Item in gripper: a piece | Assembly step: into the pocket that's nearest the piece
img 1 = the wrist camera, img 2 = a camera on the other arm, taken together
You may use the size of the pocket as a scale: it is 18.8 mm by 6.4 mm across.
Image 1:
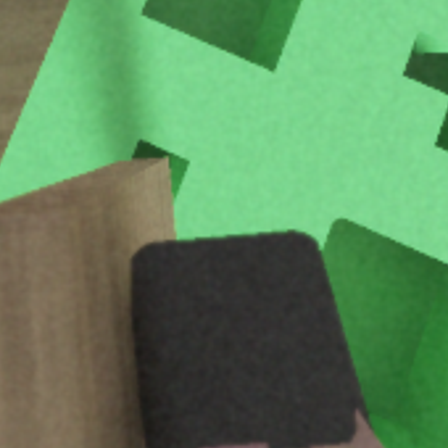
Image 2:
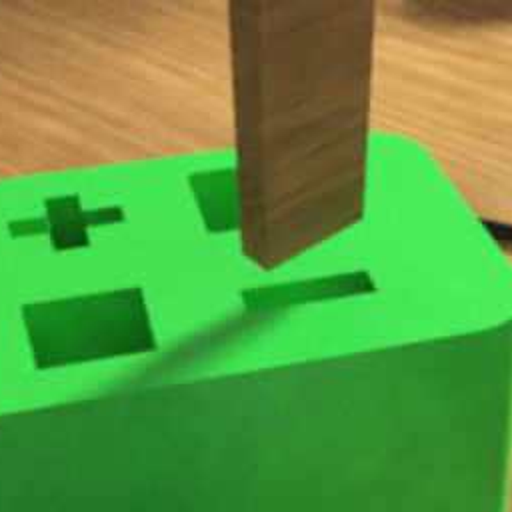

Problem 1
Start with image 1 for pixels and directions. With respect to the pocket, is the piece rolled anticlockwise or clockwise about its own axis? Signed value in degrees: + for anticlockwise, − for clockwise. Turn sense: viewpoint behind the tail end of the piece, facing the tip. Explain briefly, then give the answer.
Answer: Across its tip, its midline runs from (133, 246) to (171, 243)
Matched to the pocket, that would run from (134, 236) to (170, 253)
So it's rolled about 28° anticlockwise
So: 28

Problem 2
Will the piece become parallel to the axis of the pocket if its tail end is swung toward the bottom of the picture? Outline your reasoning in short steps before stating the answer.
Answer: Tip at (152, 244)
50 mm back along its center line: (98, 327)
If it were straight, that would be at (225, 365)
The difference has a component of 35.0 px toward the top of the picture
At about 16.78 px/mm, that's 35.0 / 16.78 = 2.1 mm
Its tail end leans asin(2.1 / 50) = 2° that way, so its tip points toward the bottom of the picture
So: Yes

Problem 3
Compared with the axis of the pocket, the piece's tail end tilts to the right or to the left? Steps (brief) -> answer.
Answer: Tip at (152, 244)
50 mm back along its center line: (98, 327)
If it were straight, that would be at (225, 365)
The difference has a component of 124.6 px to the left
At about 15.68 px/mm, that's 124.6 / 15.68 = 7.9 mm
Its tail end leans asin(7.9 / 50) = 9° that way, so its tip points to the right
So: Left

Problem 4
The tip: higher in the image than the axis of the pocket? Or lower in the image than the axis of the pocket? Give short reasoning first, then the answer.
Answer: Tip at (152, 244), pocket at (133, 227)
Gap along the axis ≈ 7.0 mm
Pushed straight in, it lands at (146, 235)
Its miss has a component of 7.6 px toward the bottom of the picture
Scale that way ≈ 9.23 px/mm
Offset = 7.6 / 9.23 = 0.8 mm
So: Lower

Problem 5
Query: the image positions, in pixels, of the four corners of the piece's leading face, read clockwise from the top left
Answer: (125, 166), (163, 163), (180, 326), (141, 328)

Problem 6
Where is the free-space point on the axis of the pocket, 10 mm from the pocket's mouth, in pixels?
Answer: (141, 240)

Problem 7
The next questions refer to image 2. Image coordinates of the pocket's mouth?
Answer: (308, 291)

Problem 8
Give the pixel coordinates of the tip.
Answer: (303, 239)

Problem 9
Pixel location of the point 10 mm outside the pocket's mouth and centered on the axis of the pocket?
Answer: (303, 224)

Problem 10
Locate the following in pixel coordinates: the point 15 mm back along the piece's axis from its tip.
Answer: (303, 140)

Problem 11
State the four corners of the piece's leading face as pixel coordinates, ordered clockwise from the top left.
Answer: (248, 256), (337, 208), (357, 222), (268, 271)

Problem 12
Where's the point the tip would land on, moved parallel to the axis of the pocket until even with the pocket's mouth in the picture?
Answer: (306, 284)

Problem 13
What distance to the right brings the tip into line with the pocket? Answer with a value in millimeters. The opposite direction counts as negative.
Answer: 0.2
